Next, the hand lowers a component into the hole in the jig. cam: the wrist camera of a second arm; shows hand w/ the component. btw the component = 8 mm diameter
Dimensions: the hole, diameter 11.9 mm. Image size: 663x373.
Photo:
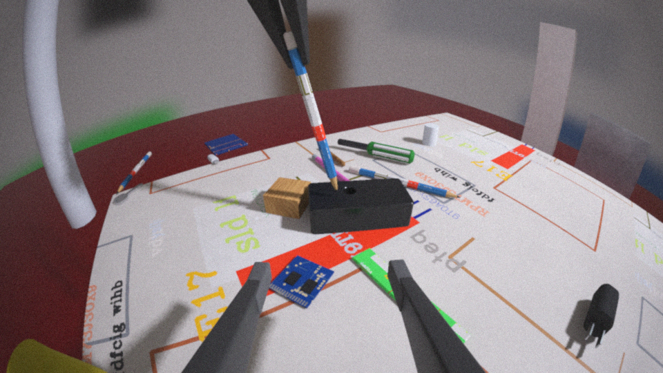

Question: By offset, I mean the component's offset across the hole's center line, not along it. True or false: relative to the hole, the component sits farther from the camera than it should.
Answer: False

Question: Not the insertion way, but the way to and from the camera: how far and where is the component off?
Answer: 10.4 mm too close to the camera

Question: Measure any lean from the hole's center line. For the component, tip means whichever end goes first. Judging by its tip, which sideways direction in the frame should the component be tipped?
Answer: Left

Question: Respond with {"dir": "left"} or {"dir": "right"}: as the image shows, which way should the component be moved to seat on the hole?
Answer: {"dir": "right"}

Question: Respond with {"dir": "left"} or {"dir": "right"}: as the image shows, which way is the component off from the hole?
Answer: {"dir": "left"}

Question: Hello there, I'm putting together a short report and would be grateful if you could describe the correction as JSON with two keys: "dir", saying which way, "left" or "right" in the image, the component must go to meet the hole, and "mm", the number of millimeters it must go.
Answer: {"dir": "right", "mm": 10.6}
